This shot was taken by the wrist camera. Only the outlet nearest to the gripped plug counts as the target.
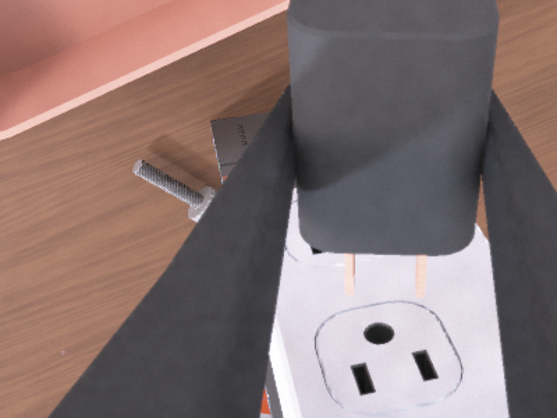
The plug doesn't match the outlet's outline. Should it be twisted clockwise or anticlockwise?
anticlockwise
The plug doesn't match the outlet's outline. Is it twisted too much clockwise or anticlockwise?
clockwise
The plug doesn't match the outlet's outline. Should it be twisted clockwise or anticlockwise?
anticlockwise
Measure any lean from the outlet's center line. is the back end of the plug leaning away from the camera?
no
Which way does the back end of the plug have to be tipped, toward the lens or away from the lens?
Away from the lens
